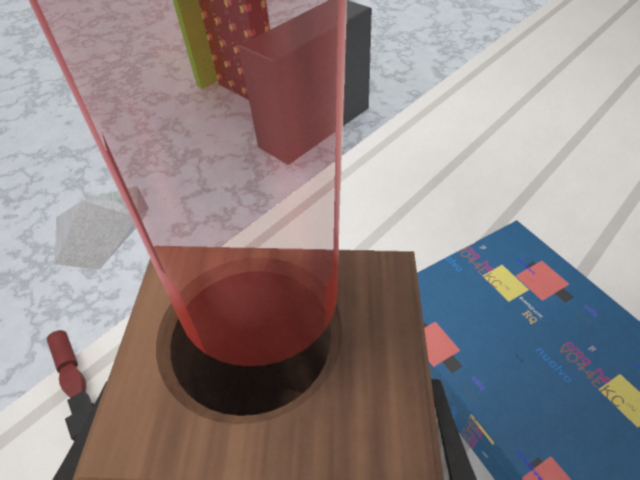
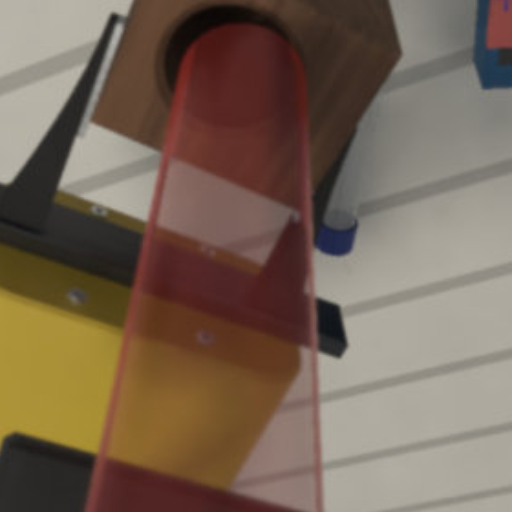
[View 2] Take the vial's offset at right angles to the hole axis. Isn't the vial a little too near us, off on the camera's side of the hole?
Yes
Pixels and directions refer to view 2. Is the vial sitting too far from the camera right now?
No
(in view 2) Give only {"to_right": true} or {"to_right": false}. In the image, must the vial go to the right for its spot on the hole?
{"to_right": false}
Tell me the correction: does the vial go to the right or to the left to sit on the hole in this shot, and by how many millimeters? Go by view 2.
To the left, 2.9 millimeters
